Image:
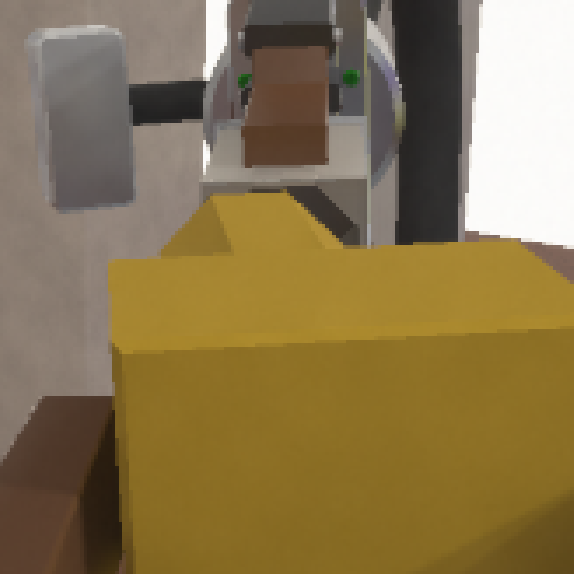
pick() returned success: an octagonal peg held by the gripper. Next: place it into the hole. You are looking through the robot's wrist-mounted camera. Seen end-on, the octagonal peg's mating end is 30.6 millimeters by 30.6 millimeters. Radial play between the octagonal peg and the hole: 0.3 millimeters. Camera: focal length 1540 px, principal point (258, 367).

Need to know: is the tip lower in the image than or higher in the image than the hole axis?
Higher
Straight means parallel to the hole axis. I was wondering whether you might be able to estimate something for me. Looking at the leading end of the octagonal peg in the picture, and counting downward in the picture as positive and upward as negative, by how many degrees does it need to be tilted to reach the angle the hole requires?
-3°
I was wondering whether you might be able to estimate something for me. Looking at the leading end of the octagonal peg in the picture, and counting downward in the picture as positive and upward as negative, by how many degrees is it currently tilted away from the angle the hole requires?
+3°
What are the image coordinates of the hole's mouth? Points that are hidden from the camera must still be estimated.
(286, 259)
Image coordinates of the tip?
(252, 282)
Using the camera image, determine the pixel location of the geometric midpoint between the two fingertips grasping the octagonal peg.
(344, 468)
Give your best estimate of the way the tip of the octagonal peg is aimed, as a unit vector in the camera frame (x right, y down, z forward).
[-0.10, -0.28, 0.96]
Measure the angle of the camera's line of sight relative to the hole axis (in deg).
15°
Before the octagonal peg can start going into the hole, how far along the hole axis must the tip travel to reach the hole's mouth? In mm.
Hard to tell from this far: about 32 to 66 mm. A closer look would settle it.
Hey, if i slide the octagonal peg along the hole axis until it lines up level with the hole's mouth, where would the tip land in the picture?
(267, 200)
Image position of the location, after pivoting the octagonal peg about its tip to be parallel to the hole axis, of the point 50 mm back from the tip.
(233, 382)
